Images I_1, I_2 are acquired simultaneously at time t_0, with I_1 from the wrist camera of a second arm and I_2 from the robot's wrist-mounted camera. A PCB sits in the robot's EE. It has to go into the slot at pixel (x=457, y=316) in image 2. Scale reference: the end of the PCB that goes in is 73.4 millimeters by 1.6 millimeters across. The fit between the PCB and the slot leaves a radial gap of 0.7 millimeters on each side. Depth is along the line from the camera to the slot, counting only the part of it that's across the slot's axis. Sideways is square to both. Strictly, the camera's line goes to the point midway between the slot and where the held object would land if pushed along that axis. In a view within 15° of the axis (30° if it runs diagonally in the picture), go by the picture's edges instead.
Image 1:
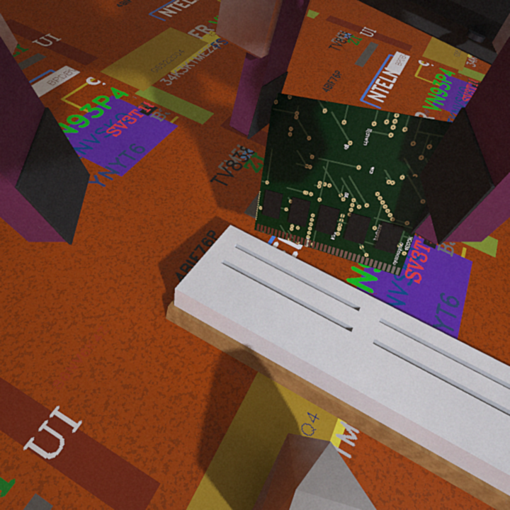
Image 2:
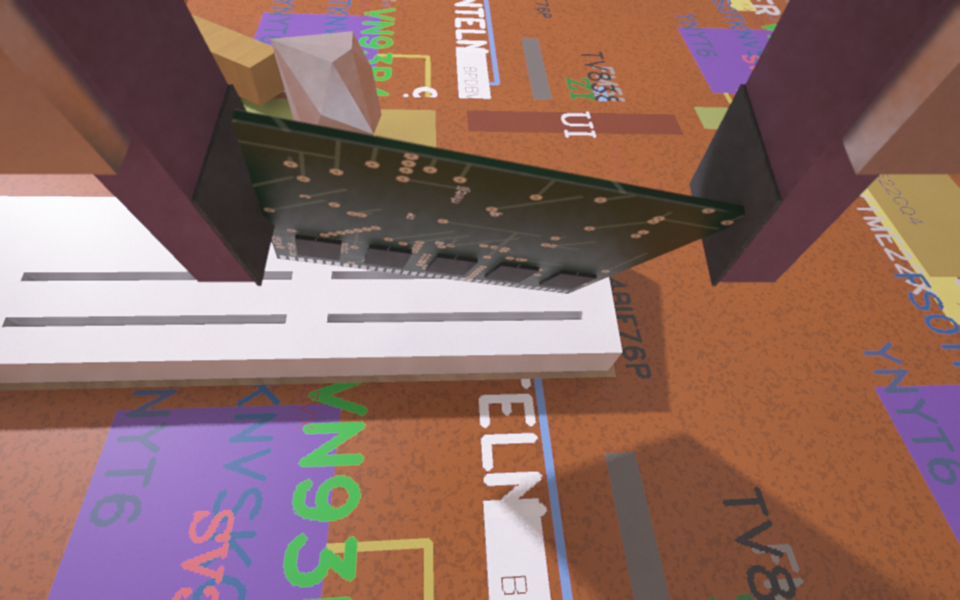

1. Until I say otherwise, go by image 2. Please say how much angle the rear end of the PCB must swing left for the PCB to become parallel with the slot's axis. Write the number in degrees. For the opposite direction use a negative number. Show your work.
Leading end at (433, 274)
50 mm back along its center line: (494, 208)
If it were straight, that would be at (429, 123)
The difference has a component of 65.9 px right
At about 6.09 px/mm, that's 65.9 / 6.09 = 10.8 mm
Its rear end leans asin(10.8 / 50) = 12° that way, so its leading end points left
=> +12
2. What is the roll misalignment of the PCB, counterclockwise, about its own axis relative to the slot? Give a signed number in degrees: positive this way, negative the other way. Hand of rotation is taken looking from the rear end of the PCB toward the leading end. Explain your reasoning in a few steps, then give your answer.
Across its leading end, its midline runs from (284, 256) to (562, 290)
Matched to the slot, that would run from (283, 263) to (562, 284)
So it's rolled about 3° clockwise
=> -3
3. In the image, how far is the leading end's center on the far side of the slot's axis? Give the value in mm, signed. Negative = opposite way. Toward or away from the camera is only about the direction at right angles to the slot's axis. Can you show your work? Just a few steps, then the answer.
Image 2: leading end at (433, 274), slot at (457, 316)
Image 1: leading end at (322, 251), slot at (295, 276)
Let g be the gap along the axis, d the offset away from image 2's camera, and s the offset to the right in image 2
s ≈ -6.7 mm
In image 2 it looks 10.1 mm out along the axis: 0.44 g + 0.9 d + 0.04 s = 10.1
In image 1 it looks 16.4 mm out along the axis: 0.66 g - 0.75 d + 0.07 s = 16.4
Solving: g = 24.8 mm, d = -0.6 mm
=> -0.6
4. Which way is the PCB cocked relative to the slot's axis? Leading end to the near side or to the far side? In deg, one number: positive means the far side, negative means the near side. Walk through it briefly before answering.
Leading end at (433, 274)
50 mm back along its center line: (494, 208)
If it were straight, that would be at (429, 123)
The difference has a component of 68.7 px to the near side
At about 4.67 px/mm, that's 68.7 / 4.67 = 14.7 mm
Its rear end leans asin(14.7 / 50) = 17° that way, so its leading end points to the far side
=> +17
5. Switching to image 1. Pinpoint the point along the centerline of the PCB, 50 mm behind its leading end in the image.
(347, 146)
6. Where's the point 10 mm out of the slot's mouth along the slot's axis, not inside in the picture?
(300, 264)
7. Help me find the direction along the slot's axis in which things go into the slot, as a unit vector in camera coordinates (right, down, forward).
[-0.19, 0.65, 0.74]
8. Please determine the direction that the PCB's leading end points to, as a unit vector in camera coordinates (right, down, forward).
[-0.13, 0.88, 0.46]
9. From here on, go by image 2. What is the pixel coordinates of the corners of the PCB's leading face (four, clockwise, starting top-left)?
(285, 253), (562, 287), (562, 293), (284, 259)
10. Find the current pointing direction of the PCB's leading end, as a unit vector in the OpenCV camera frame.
[-0.29, 0.17, 0.94]
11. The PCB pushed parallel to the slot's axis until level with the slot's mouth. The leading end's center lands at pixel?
(434, 318)
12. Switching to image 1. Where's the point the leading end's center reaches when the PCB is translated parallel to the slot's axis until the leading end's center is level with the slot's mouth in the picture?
(306, 281)
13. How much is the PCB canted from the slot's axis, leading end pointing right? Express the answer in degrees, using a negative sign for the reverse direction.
+11
